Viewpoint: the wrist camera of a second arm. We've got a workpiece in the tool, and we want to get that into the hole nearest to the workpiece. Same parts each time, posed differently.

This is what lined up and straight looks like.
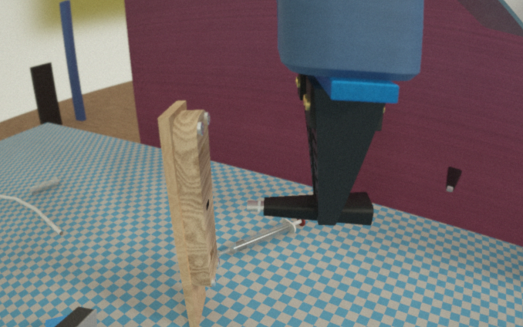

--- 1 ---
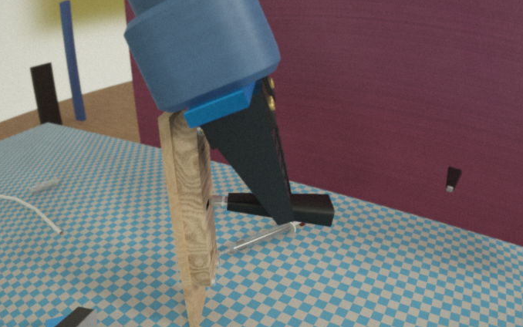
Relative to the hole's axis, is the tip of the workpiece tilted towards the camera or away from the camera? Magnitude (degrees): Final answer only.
towards, 6.1°
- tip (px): (211, 200)

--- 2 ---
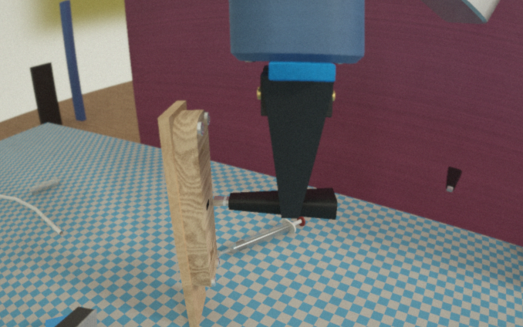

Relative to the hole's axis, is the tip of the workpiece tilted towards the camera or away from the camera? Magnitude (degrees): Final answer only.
0.0°
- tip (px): (213, 200)

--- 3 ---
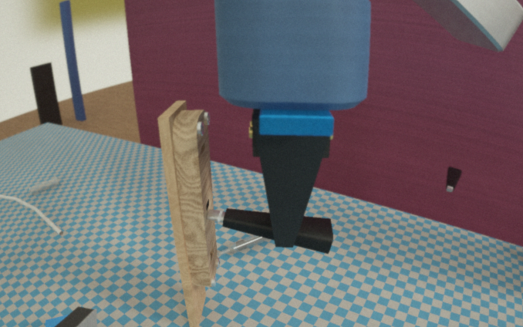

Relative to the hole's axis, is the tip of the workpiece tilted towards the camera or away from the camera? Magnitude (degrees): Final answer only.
towards, 2.4°
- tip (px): (208, 214)

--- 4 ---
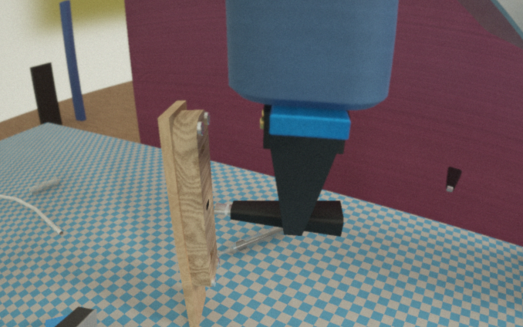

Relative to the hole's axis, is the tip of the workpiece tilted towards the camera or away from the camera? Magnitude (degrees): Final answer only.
away, 2.0°
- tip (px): (215, 208)

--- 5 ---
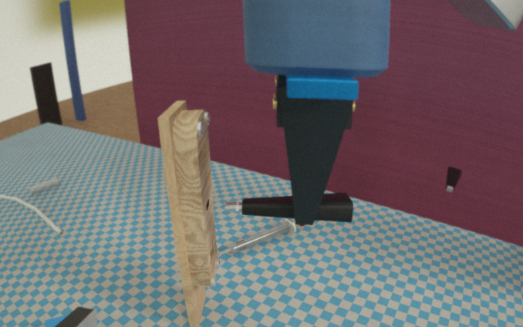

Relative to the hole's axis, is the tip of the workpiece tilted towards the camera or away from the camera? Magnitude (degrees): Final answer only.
towards, 2.0°
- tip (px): (225, 206)

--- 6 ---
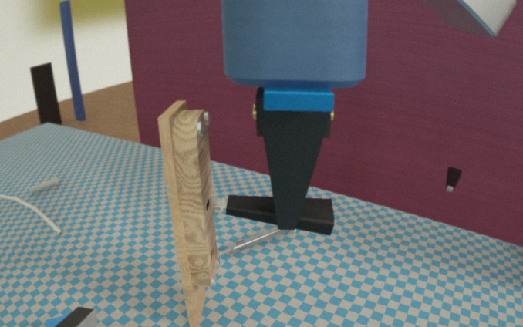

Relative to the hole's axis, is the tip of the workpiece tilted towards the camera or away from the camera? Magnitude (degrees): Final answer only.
towards, 3.2°
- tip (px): (211, 202)
